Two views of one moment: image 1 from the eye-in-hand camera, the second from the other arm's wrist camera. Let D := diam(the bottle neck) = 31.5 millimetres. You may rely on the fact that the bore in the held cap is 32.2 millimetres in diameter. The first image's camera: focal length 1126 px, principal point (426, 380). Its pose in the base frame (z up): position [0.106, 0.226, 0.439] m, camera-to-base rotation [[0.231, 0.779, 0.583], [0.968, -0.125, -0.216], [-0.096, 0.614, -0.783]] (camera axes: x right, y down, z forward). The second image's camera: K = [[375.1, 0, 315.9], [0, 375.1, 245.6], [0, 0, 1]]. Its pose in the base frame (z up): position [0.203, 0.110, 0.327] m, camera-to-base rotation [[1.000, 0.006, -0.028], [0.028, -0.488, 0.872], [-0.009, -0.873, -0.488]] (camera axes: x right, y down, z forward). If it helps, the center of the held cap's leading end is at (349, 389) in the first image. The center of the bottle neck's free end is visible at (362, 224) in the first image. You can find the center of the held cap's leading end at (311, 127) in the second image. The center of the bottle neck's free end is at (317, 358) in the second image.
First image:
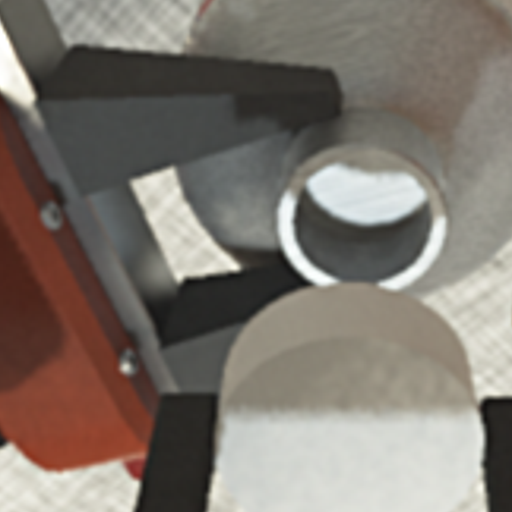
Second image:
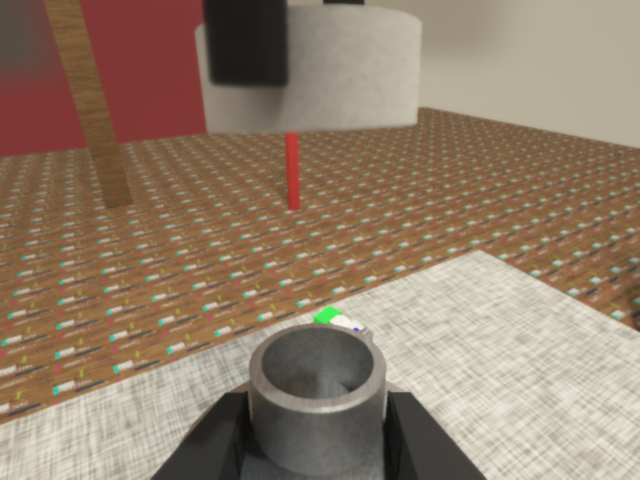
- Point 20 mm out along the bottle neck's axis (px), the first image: (362, 281)
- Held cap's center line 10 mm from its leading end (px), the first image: (349, 429)
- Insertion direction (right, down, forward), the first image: [-0.05, -0.59, 0.81]
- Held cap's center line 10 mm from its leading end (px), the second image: (309, 66)
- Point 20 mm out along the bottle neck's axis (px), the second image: (317, 280)
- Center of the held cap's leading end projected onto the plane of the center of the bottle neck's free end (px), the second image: (313, 363)
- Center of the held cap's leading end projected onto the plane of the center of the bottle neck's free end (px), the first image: (350, 223)
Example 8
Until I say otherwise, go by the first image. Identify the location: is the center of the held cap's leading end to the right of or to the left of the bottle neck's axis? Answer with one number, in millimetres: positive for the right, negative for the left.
-2.1
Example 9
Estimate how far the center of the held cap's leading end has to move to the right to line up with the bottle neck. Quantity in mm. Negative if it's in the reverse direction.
2.1
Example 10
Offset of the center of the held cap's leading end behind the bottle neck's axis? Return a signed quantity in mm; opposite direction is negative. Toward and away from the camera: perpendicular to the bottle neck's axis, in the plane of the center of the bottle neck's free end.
-0.2
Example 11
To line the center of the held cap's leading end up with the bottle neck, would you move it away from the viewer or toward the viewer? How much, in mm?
0.2 mm away
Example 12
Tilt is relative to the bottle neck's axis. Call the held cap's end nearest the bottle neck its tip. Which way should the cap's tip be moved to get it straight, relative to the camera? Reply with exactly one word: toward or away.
toward
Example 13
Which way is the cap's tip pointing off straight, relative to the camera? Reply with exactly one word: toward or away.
away
